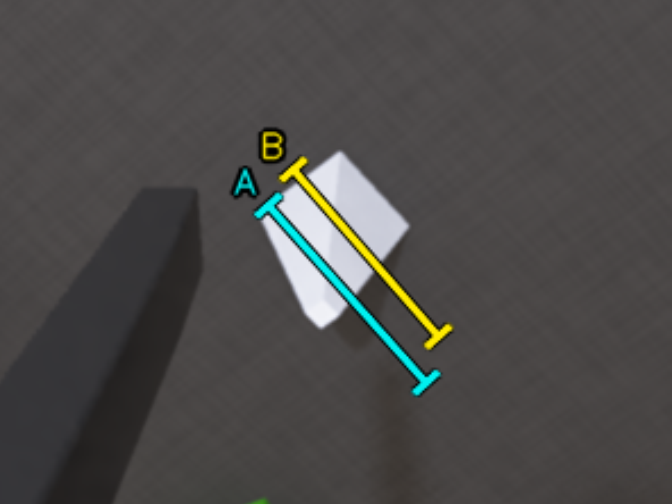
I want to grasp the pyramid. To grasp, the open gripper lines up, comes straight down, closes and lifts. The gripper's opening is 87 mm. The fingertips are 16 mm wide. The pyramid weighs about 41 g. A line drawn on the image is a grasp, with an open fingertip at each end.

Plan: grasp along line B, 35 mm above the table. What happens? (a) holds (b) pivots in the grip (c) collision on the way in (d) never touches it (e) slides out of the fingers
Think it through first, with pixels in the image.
Open fingertips: (293, 169) and (438, 336)
Way in: clear.
The fingers overlap it by 16 mm from their tips.
Width at the pads: 22 mm
Once gripped, the pads press on it about 15° from head-on.
Weight: about 41 g
Center of mass: (330, 244), 9 mm horizontally from the middle of where it's gripped
The pads can hold that.
Answer: a
